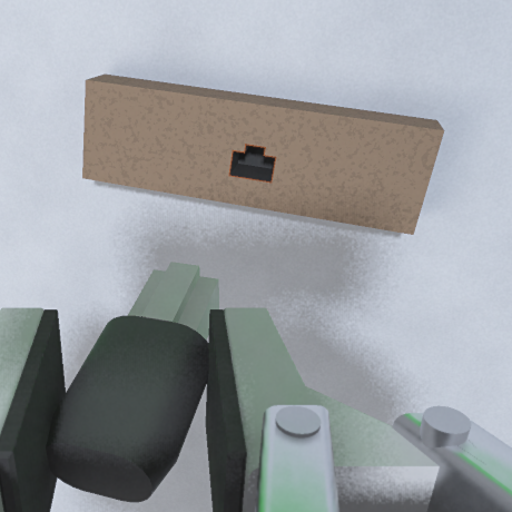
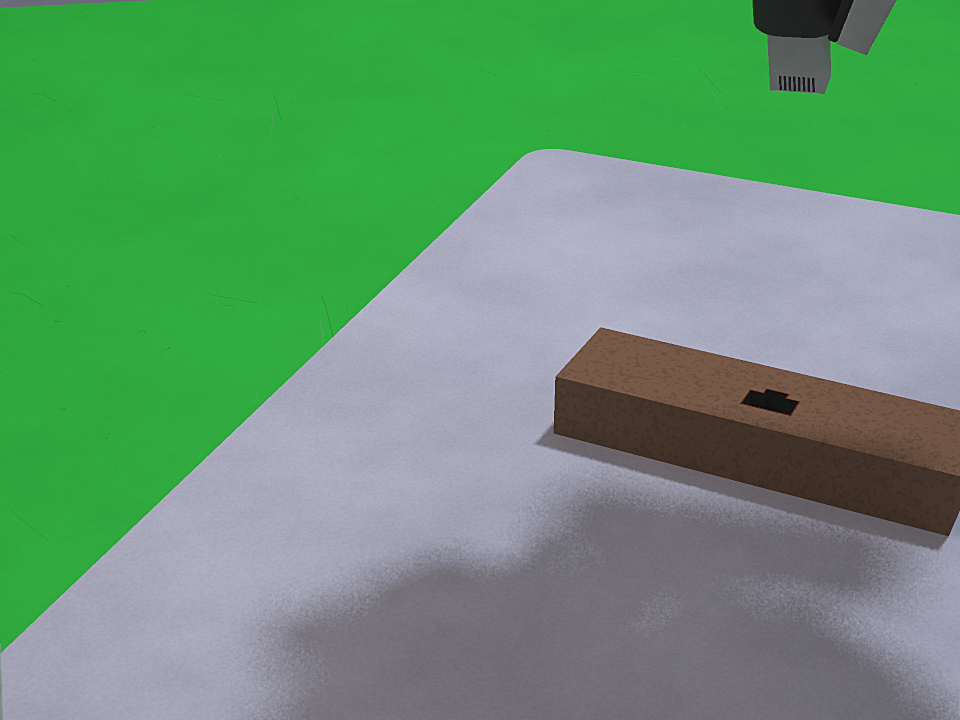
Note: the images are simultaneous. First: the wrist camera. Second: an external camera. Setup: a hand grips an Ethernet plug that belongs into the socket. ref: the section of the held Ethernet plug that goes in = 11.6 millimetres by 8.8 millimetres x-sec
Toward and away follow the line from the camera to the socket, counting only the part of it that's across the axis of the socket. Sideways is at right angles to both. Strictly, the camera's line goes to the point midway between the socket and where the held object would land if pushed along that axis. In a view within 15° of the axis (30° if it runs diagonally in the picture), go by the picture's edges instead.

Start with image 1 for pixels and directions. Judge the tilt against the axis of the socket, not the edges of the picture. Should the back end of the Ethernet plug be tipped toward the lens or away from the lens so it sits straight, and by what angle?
Toward the lens, 15.1°
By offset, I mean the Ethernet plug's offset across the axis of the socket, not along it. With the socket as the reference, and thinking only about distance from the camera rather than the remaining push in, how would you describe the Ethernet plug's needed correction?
Closer to the camera
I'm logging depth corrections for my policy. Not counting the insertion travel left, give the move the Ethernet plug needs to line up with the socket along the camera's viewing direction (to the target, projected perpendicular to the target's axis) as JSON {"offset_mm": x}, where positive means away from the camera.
{"offset_mm": -3}
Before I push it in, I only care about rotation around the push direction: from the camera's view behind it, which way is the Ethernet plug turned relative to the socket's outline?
Counterclockwise
